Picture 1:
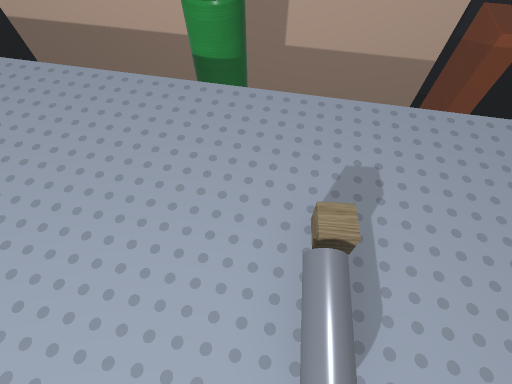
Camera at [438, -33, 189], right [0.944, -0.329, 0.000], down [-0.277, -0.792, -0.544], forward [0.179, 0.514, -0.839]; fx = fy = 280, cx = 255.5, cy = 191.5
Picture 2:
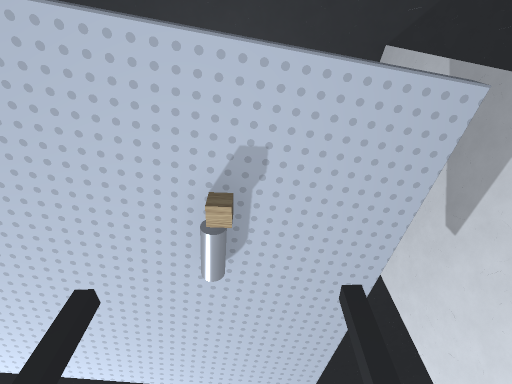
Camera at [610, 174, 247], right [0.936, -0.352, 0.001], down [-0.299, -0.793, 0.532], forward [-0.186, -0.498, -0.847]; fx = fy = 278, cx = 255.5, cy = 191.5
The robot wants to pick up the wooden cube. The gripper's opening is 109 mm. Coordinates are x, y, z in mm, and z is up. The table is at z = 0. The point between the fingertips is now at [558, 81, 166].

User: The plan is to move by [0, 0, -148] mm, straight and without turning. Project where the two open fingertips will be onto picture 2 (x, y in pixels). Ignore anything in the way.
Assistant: [176, 156] and [297, 153]

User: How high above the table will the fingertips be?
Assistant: 18 mm

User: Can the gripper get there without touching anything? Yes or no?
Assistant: Yes

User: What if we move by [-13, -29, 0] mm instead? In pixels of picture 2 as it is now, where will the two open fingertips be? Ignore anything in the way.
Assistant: [112, 335] and [325, 332]

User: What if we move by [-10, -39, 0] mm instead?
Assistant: [129, 344] and [335, 341]

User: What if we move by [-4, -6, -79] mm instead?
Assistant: [151, 207] and [306, 204]

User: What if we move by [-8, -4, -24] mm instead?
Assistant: [112, 265] and [315, 262]

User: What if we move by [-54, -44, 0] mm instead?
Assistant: [68, 363] and [260, 361]

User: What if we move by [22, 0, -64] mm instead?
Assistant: [175, 201] and [347, 197]

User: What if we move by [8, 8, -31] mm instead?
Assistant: [129, 232] and [336, 228]
